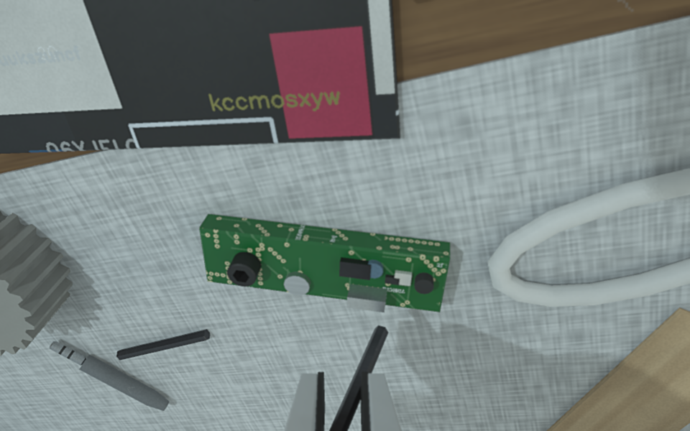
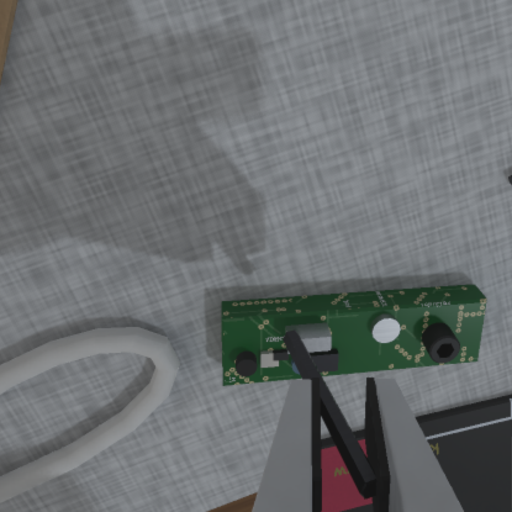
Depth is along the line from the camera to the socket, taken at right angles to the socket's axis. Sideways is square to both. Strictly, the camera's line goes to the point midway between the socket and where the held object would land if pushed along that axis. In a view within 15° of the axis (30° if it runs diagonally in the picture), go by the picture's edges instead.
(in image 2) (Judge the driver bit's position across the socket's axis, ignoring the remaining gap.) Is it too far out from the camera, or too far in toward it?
Too far in toward the camera, 25.7 mm.
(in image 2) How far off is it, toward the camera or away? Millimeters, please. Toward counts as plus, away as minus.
+25.7 mm
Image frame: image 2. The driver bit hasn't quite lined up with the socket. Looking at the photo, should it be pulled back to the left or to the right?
It should be pulled back to the right.
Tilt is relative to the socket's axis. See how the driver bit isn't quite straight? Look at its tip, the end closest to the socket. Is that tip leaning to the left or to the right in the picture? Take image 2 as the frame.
Left
